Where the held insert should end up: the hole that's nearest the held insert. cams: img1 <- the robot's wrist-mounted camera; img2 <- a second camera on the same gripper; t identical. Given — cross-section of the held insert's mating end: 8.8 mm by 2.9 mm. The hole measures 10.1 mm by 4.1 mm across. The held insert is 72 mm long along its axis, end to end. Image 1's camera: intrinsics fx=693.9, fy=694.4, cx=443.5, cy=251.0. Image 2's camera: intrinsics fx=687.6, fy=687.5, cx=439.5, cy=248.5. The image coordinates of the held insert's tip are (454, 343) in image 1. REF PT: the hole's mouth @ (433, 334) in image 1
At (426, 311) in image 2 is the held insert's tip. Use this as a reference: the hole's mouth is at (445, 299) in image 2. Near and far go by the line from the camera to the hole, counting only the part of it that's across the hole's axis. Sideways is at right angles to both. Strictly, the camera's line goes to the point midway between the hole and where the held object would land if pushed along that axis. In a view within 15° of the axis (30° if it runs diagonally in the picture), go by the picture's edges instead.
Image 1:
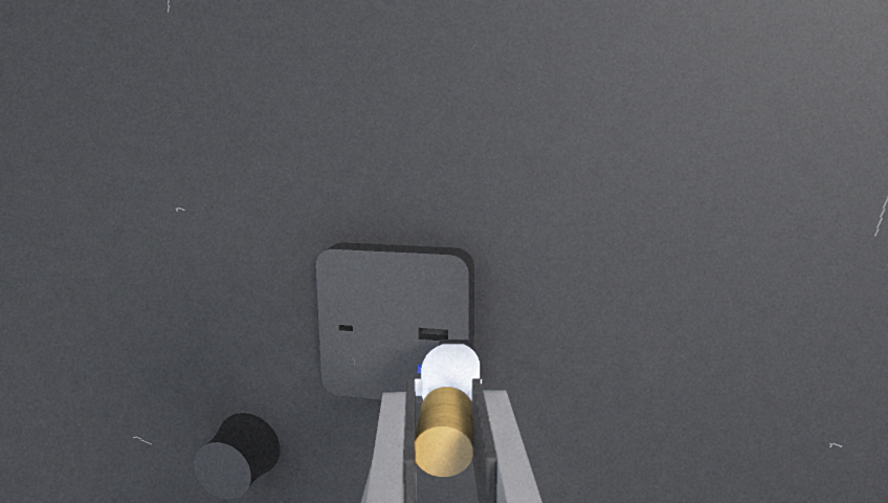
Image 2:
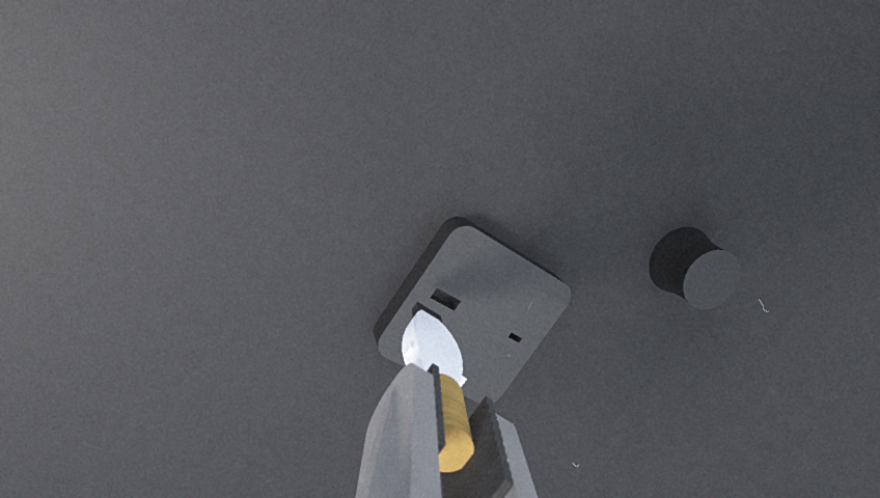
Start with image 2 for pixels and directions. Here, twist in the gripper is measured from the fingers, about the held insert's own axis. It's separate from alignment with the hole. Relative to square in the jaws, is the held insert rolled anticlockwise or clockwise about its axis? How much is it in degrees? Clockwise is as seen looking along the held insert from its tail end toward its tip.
0 degrees
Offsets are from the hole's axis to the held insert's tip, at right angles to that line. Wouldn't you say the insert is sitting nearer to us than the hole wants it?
Yes
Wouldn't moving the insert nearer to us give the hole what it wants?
No
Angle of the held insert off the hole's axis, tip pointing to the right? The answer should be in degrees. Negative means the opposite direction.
8
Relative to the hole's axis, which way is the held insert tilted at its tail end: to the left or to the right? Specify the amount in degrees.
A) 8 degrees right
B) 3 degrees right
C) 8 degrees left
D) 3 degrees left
C
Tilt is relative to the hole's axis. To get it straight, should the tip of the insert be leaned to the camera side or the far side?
Lean it 7° to the camera side.
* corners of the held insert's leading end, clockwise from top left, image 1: (440, 339), (467, 339), (467, 348), (440, 347)
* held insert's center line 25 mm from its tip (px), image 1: (451, 372)
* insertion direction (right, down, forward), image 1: [0.22, -0.23, 0.95]
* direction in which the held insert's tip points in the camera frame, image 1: [0.05, -0.18, 0.98]
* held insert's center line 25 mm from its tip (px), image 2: (431, 348)
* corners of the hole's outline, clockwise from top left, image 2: (437, 287), (461, 301), (454, 311), (430, 297)
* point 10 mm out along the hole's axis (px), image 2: (453, 312)
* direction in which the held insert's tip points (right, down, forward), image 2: [-0.07, -0.31, 0.95]
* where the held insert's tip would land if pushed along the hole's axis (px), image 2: (416, 293)
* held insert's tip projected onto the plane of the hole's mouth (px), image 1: (463, 328)
